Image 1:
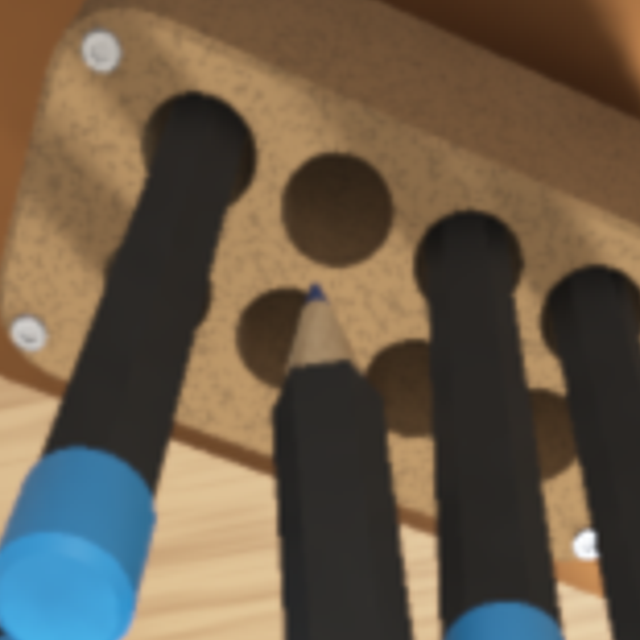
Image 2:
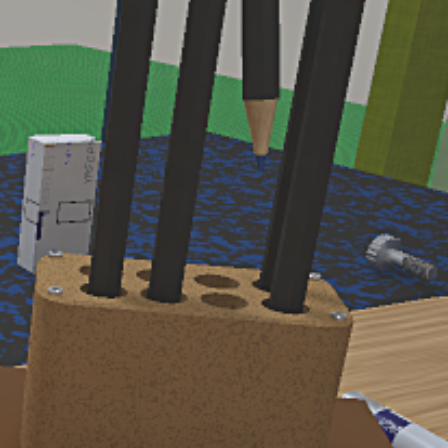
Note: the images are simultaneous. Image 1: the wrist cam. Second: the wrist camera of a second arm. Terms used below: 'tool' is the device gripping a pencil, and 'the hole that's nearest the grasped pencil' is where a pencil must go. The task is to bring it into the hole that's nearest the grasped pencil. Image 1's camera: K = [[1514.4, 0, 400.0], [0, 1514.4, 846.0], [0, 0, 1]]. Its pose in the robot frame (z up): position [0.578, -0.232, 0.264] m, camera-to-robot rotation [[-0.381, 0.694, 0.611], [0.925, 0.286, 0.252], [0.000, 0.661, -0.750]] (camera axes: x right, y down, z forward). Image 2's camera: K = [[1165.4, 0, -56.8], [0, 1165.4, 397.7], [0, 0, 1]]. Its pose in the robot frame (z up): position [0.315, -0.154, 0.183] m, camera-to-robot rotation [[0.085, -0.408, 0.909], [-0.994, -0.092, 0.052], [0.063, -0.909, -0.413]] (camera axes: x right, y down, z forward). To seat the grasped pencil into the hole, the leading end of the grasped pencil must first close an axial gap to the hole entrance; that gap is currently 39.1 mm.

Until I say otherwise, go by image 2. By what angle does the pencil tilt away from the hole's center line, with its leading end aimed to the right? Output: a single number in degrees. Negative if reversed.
10.2

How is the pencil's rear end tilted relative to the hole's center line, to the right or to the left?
Left

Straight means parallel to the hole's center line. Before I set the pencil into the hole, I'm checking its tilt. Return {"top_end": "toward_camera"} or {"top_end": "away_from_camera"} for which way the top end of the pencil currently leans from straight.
{"top_end": "away_from_camera"}

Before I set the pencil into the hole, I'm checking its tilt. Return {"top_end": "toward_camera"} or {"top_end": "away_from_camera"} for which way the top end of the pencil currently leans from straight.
{"top_end": "away_from_camera"}

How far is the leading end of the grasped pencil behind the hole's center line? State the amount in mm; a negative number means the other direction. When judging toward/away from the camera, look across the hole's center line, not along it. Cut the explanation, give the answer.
-4.5

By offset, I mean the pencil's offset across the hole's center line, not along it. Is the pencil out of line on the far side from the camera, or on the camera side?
On the camera side, 4.5 mm.
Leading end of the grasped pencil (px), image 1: x=315, y=286
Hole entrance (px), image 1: x=337, y=211
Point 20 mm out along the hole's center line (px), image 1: x=331, y=273
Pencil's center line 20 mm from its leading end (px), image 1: x=327, y=409
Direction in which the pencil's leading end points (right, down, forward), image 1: [-0.09, -0.79, 0.61]
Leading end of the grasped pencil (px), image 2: x=261, y=172
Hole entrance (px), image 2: x=224, y=300
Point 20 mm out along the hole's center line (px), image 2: x=235, y=233
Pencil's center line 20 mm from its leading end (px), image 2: x=260, y=96
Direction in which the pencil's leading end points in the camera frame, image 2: [0.08, 0.96, 0.27]
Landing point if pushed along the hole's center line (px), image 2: x=237, y=307
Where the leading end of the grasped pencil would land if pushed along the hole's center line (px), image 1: x=329, y=161

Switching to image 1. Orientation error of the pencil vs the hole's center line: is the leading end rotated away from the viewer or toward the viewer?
Toward

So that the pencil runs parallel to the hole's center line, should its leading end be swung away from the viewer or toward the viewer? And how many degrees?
10.1 degrees away
